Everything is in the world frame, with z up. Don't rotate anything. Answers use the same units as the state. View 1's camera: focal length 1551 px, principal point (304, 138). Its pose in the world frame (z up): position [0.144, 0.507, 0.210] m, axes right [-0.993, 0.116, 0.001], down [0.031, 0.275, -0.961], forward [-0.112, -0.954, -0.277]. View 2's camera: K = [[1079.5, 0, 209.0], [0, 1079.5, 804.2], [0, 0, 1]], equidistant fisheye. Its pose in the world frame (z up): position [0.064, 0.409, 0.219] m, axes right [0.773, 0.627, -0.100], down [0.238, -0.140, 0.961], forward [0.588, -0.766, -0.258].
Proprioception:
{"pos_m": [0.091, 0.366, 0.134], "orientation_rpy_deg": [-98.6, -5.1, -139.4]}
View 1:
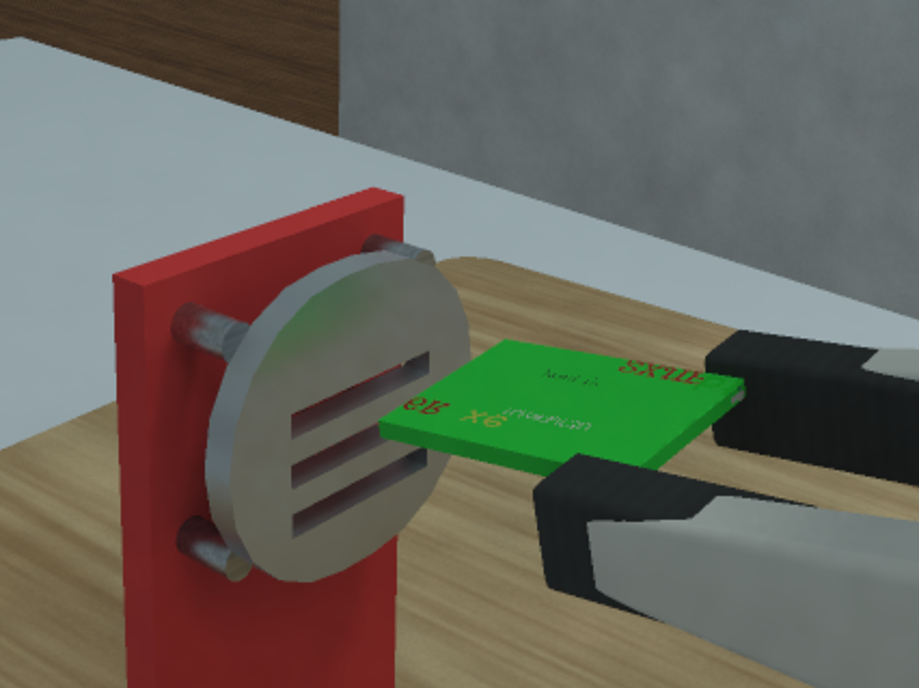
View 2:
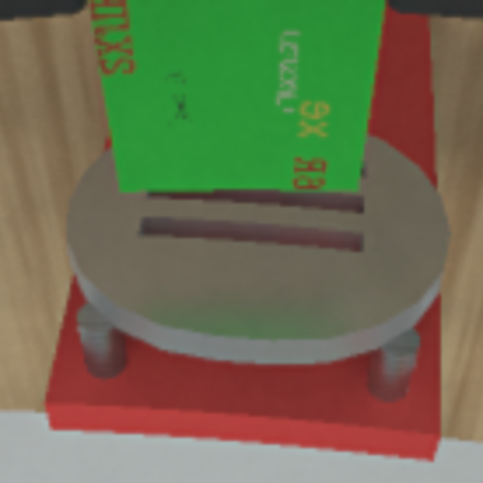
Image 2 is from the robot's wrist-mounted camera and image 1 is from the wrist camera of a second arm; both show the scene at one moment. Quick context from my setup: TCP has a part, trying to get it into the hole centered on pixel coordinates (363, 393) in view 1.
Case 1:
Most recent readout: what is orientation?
[-98.6, -5.1, -139.4]
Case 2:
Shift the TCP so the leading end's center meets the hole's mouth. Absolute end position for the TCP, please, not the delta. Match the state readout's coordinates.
[0.099, 0.358, 0.130]
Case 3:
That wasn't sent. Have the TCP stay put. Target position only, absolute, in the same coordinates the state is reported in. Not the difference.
[0.091, 0.366, 0.134]
